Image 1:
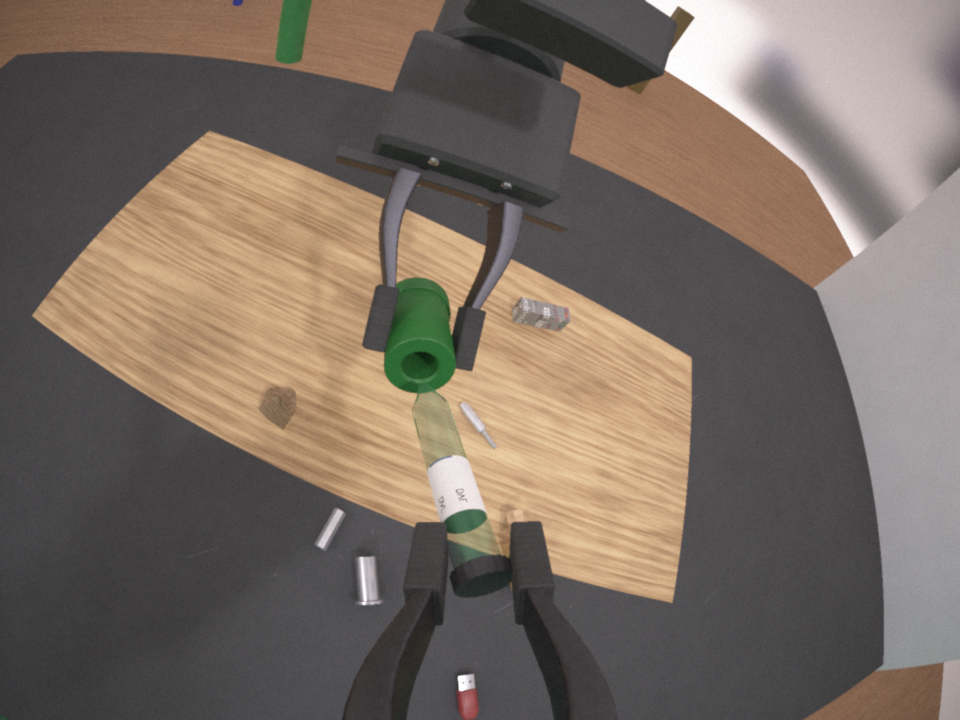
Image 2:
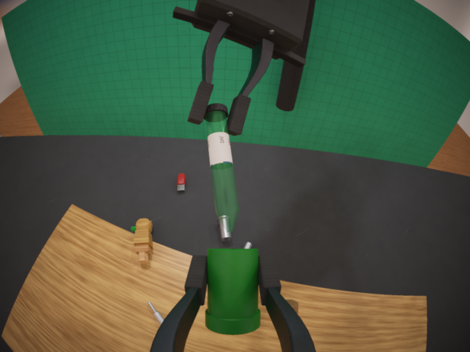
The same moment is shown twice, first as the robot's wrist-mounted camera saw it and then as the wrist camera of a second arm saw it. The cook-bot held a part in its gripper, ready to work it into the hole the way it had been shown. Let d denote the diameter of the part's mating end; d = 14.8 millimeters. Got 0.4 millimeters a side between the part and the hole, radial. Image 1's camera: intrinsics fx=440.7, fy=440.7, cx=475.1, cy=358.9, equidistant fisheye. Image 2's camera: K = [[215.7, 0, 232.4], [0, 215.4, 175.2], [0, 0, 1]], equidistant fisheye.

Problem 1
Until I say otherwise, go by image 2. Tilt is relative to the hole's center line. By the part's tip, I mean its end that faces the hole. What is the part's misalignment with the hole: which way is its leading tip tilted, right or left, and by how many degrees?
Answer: Right, 7.5 degrees

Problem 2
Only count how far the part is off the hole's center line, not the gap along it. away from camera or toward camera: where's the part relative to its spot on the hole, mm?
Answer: away from camera, 1.0 mm

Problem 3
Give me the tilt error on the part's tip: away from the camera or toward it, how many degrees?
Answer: Away from the camera, 2.8°

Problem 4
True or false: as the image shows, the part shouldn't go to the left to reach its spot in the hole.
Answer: True
